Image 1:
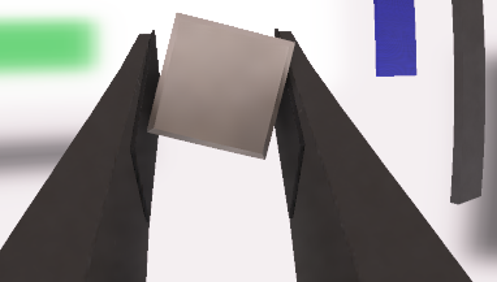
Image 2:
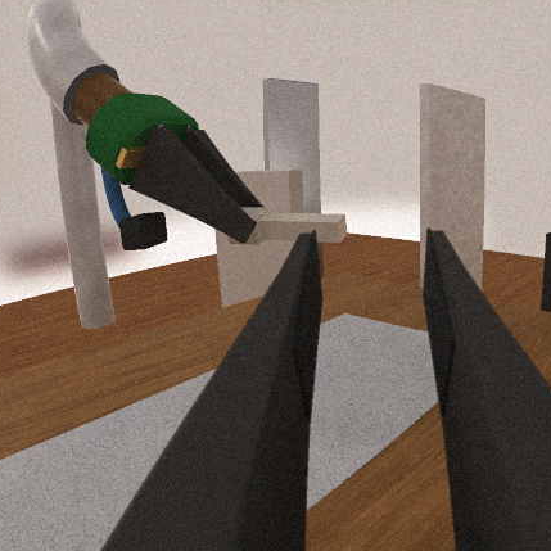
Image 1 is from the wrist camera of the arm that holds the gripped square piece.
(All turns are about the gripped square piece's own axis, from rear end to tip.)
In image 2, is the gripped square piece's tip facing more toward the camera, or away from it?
toward

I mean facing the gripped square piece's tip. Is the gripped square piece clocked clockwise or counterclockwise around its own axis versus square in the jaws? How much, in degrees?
15.3° counterclockwise
